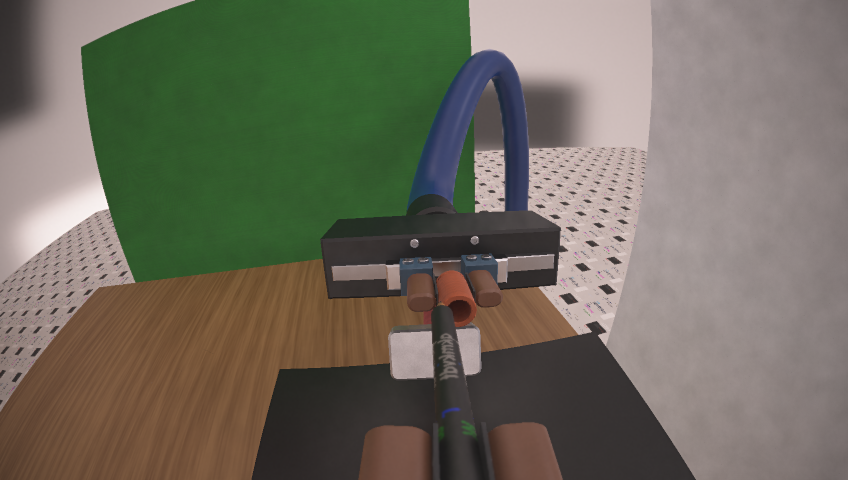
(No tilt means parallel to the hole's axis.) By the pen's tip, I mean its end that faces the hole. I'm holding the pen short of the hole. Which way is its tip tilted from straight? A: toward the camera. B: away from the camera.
B

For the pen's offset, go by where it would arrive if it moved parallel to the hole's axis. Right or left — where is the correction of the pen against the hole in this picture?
Right

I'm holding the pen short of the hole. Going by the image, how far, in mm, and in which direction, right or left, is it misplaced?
6.5 mm, left

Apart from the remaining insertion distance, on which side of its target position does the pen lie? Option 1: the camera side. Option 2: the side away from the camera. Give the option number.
1

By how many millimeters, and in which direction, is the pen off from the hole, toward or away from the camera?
6.9 mm toward the camera

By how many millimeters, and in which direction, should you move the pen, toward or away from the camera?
6.9 mm away from the camera
